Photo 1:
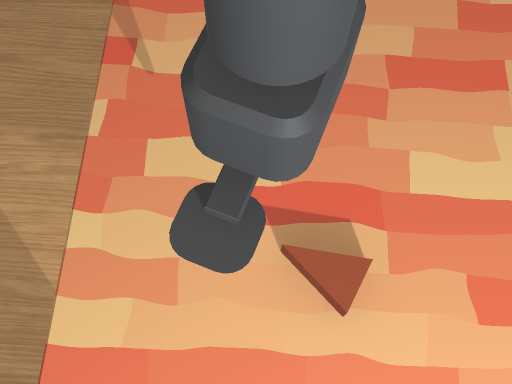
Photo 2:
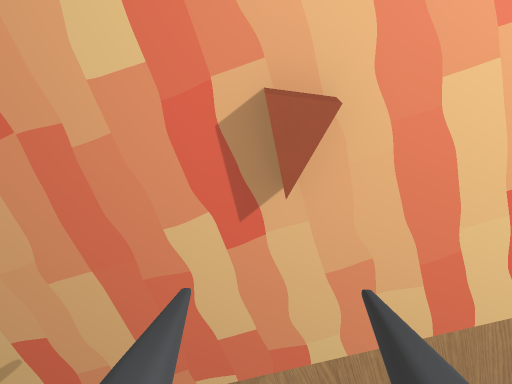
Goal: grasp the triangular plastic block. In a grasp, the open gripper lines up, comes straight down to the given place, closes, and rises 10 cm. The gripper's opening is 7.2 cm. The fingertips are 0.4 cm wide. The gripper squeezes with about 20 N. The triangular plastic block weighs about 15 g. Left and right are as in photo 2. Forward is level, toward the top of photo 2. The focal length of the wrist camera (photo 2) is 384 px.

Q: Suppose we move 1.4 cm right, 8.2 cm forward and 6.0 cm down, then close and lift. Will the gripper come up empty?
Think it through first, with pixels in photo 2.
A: Open fingertips: [228, 70] and [378, 72]
Their height above the table: 1.1 cm
Way in: clear.
Between the pads: nothing. They close 0.7 cm to the side of it.
Answer: Yes

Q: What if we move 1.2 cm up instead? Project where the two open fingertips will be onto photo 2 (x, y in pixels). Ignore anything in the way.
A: [186, 310] and [369, 312]

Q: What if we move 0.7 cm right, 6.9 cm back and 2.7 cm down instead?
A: [220, 359] and [348, 360]

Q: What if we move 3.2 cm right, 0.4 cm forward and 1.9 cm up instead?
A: [267, 314] and [459, 315]
